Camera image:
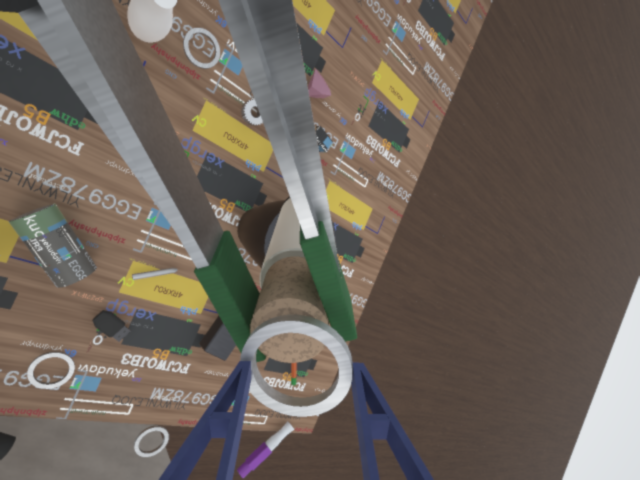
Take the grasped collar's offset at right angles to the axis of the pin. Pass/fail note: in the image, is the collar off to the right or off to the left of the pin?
Off to the right
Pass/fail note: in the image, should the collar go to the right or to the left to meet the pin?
To the left
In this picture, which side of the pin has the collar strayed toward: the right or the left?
It has strayed toward the right.
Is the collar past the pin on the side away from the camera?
Yes
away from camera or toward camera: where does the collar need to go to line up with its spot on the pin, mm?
toward camera, 7.8 mm
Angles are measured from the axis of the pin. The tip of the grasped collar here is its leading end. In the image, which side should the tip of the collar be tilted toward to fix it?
Left
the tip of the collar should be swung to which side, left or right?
left
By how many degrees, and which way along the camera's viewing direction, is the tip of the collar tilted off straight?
5° away from the camera
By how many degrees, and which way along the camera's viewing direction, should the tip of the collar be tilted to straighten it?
5° toward the camera
